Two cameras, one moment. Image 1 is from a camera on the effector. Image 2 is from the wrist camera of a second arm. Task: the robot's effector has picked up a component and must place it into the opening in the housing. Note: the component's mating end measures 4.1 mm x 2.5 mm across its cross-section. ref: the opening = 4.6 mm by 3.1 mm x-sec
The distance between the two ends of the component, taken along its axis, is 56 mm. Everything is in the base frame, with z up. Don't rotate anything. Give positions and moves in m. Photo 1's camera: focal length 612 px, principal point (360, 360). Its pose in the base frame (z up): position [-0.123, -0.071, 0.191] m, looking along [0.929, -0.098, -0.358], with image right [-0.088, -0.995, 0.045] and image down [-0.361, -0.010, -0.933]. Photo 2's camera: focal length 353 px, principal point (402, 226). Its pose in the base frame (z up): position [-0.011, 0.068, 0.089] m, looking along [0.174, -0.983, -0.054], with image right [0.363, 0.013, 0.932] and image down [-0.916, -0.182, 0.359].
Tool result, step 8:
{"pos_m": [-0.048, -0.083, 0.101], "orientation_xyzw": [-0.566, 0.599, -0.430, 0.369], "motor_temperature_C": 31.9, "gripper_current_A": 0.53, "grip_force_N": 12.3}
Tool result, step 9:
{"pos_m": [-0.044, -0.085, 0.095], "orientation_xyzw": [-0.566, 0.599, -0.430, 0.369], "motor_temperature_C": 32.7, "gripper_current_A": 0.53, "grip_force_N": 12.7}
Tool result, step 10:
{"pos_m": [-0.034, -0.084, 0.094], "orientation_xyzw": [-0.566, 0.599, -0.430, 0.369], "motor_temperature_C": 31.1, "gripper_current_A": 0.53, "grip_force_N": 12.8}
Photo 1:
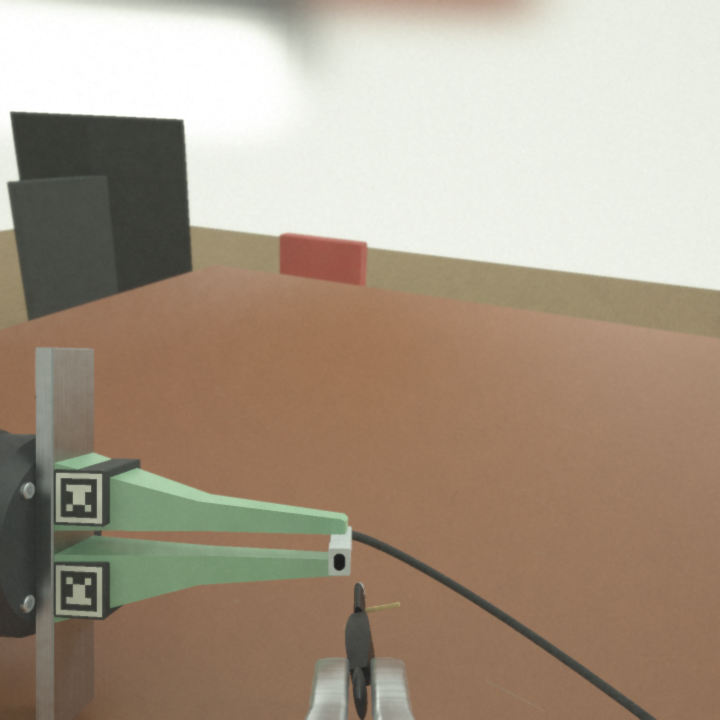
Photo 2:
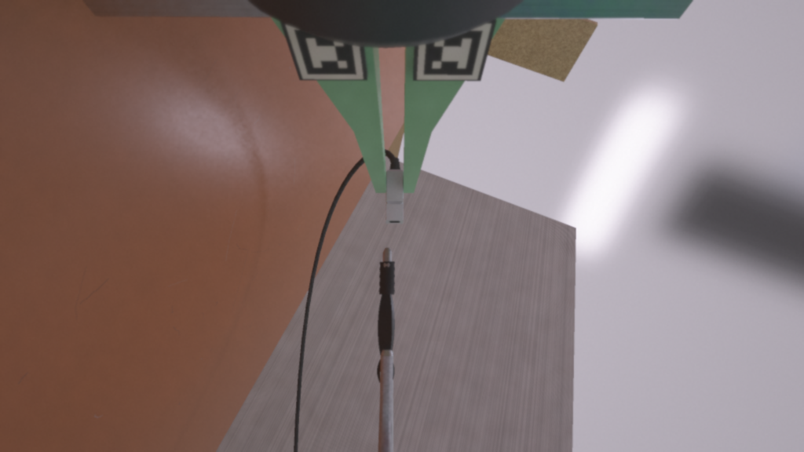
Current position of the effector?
[-0.034, -0.084, 0.094]

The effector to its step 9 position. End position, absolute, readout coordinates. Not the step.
[-0.044, -0.085, 0.095]

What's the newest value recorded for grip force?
12.8 N
